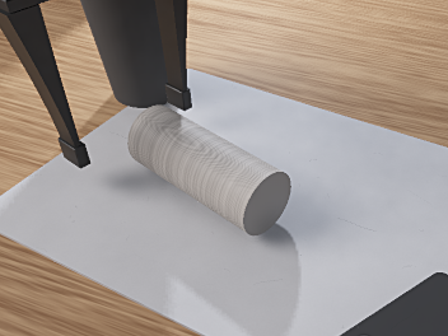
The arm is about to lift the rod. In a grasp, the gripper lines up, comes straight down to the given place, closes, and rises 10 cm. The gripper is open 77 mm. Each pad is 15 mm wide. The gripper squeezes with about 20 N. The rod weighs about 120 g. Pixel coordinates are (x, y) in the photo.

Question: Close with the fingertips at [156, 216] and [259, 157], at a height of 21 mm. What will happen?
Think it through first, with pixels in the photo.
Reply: Way in: clear.
The fingers overlap it by 19 mm from their tips.
Width at the pads: 39 mm
Once gripped, the pads press on it about 5° from head-on.
Weight: about 120 g
Center of mass: [206, 167], 16 mm horizontally from the middle of where it's gripped
The pads can hold that.
Answer: It's held firmly, and lifts cleanly.
